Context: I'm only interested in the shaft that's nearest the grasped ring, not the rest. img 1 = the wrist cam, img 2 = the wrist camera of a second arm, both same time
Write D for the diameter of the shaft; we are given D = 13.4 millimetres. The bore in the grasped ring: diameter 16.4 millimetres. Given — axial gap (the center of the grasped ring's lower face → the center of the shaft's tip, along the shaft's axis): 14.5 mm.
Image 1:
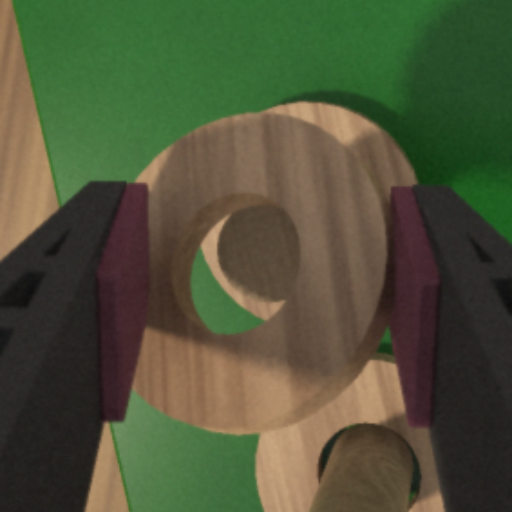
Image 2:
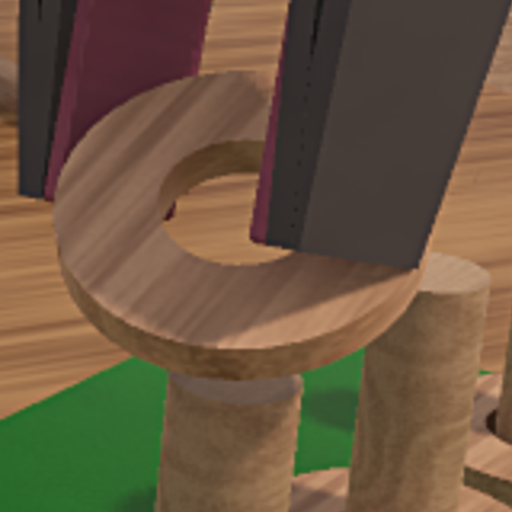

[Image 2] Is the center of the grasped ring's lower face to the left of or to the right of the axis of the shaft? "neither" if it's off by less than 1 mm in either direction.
neither

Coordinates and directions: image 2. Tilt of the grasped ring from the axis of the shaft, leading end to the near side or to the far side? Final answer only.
Far side

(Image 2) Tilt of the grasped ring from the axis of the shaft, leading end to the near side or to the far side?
Far side

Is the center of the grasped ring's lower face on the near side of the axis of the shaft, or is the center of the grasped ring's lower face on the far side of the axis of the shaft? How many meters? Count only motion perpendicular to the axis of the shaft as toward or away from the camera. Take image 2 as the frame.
0.001 m to the far side

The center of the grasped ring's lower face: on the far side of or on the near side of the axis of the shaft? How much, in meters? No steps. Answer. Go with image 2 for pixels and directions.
0.001 m to the far side

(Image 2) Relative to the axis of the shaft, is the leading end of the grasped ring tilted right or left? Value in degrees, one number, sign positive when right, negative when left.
+6
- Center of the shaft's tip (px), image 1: [267, 251]
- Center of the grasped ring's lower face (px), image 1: [252, 272]
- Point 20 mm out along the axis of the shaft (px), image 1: [234, 280]
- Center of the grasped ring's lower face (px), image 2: [243, 234]
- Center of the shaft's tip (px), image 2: [235, 375]
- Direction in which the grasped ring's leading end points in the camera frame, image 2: [0.04, 0.72, 0.69]
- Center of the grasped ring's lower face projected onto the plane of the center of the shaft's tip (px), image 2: [229, 371]
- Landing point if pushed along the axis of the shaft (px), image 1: [274, 252]

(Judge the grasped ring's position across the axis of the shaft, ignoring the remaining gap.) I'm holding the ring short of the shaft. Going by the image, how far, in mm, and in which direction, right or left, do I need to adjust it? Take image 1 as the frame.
1 mm, left
